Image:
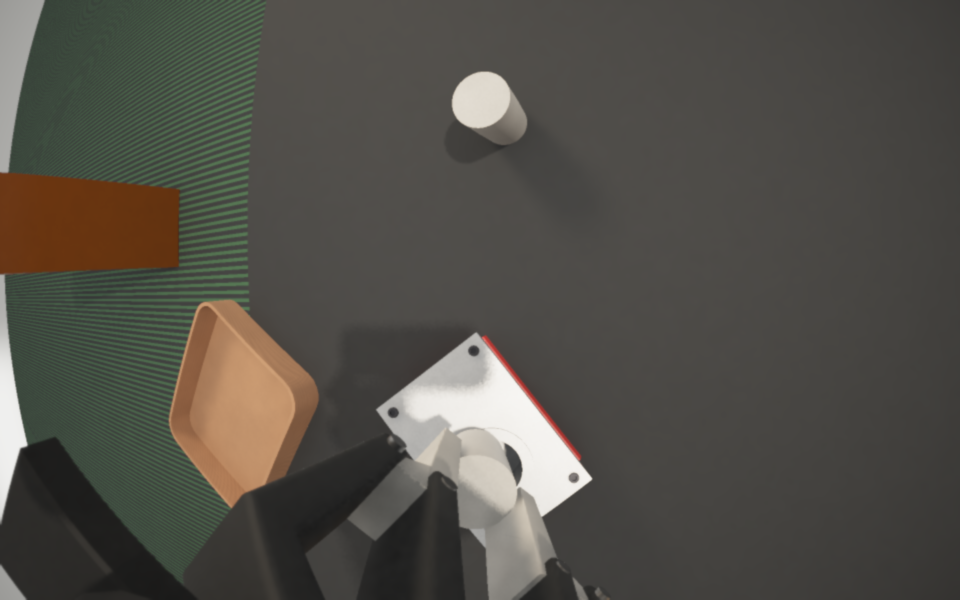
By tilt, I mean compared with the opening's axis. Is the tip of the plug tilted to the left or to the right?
The tip is tilted to the left.

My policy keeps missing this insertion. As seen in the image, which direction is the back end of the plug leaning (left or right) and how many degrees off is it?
Right, 5 degrees

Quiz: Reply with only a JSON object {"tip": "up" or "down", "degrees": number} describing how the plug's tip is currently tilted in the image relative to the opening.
{"tip": "up", "degrees": 8}

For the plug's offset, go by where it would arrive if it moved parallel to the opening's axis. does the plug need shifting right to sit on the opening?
yes

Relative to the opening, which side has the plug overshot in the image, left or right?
Left

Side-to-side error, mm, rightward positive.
-6 mm

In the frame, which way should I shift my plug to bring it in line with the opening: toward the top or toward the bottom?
bottom
